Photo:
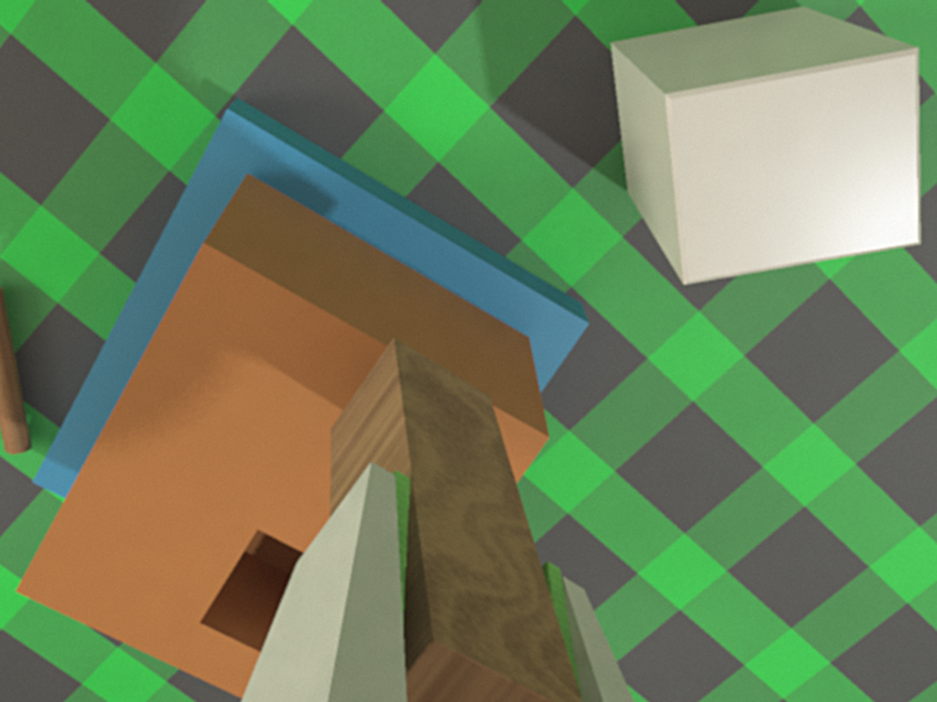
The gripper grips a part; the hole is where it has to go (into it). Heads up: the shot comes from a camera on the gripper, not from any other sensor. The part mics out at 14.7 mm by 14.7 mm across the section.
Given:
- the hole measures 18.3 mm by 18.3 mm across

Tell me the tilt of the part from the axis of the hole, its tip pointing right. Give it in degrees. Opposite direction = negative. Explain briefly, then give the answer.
Tip at (410, 412)
50 mm back along its center line: (441, 632)
If it were straight, that would be at (399, 636)
The difference has a component of 41.0 px right
At about 11.07 px/mm, that's 41.0 / 11.07 = 3.7 mm
Its back end leans asin(3.7 / 50) = 4° that way, so its tip points left
Final answer: -4
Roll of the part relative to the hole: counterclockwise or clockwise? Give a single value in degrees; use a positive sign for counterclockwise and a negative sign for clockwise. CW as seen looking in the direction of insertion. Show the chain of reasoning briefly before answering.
Across its tip, its midline runs from (361, 383) to (457, 439)
Matched to the hole, that would run from (360, 385) to (458, 437)
So it's rolled about 3° clockwise
Final answer: -3
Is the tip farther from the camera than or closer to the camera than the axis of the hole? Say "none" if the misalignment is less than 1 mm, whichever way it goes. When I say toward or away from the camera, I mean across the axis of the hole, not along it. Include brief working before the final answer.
Tip at (410, 412), hole at (284, 604)
Gap along the axis ≈ 7.2 mm
Pushed straight in, it lands at (411, 390)
Its miss has a component of 229.9 px closer to the camera
Scale that way ≈ 6.33 px/mm
Offset = 229.9 / 6.33 = 36.3 mm
Final answer: Closer
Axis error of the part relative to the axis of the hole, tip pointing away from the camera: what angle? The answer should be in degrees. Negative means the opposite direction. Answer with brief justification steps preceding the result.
If it were straight, the part would be seen about 24° from end-on
It's seen about 24° from end-on
Its back end leans 24 - 24 = 0°
Final answer: 0
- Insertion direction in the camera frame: [0.00, -0.42, 0.91]
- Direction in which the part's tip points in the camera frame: [-0.08, -0.42, 0.90]
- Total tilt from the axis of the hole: 4 degrees
